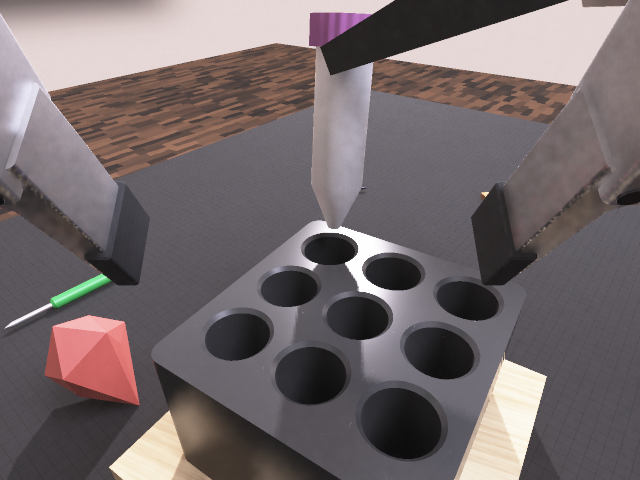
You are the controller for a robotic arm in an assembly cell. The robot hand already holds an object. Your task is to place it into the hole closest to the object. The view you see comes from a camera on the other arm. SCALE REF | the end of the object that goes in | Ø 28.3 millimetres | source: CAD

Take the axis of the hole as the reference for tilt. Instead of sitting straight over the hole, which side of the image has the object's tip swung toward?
Left
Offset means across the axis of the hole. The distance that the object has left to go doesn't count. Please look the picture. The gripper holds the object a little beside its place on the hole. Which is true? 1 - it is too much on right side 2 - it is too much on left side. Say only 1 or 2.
1
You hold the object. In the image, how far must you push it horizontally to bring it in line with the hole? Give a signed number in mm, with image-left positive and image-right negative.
+2.3 mm
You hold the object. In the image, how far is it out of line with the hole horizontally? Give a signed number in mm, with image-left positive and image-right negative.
-2.3 mm
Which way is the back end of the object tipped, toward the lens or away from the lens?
Away from the lens
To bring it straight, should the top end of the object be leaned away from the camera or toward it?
Lean it 9 degrees toward the camera.
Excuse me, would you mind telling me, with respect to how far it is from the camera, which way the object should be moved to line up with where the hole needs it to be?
Nearer the camera
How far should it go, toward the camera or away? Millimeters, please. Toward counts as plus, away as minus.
+7.2 mm
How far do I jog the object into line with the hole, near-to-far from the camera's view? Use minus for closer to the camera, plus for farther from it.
-7.2 mm
